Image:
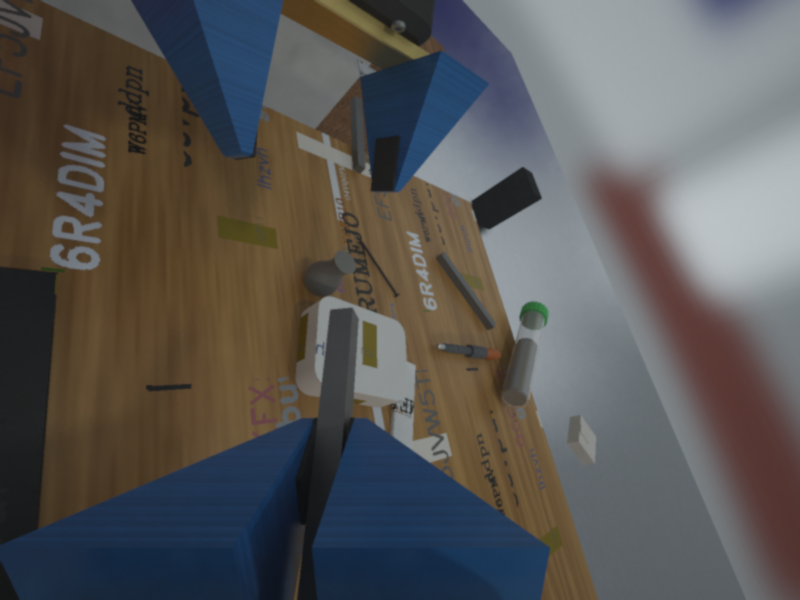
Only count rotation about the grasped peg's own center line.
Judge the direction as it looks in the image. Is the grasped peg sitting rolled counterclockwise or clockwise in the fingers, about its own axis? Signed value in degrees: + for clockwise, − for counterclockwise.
-10
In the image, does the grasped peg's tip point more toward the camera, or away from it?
Away
